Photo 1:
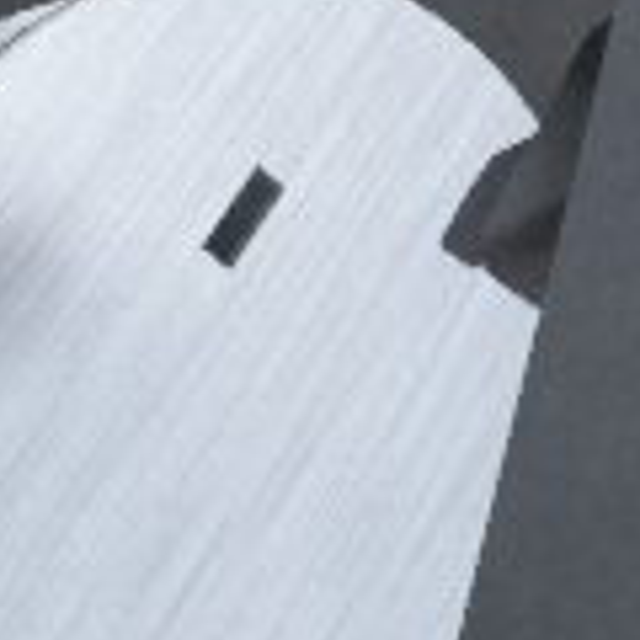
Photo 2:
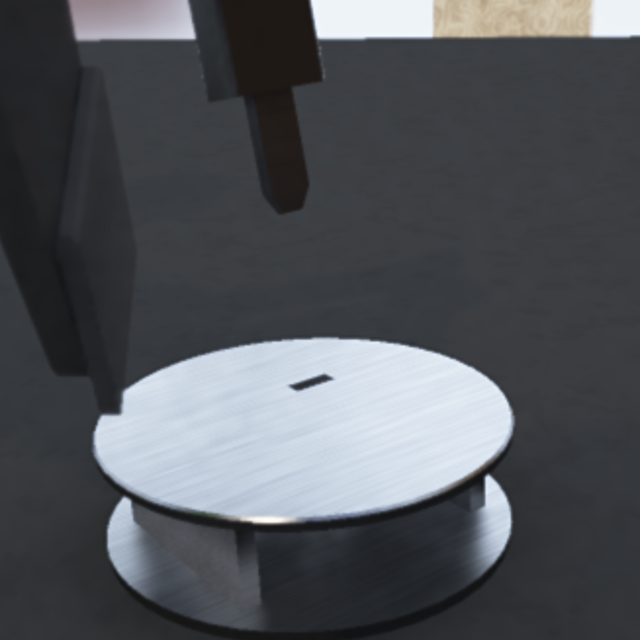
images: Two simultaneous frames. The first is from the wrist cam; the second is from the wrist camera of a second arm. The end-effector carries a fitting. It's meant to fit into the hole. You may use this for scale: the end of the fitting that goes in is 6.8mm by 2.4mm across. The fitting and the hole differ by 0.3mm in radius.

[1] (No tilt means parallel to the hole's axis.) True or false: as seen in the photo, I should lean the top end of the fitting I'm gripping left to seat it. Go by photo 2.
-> False

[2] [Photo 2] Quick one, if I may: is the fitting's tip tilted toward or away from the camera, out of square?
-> Toward

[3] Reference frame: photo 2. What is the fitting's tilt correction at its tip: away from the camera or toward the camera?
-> The tip needs 9.2° away from the camera.

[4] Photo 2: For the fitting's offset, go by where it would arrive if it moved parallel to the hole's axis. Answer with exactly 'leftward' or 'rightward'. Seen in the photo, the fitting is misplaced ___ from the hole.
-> leftward

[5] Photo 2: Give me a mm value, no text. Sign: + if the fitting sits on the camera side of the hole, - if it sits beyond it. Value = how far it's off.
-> 3

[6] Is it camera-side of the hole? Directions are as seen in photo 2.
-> Yes.

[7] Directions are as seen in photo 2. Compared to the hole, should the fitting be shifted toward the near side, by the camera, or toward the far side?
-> Toward the far side, 3 mm.
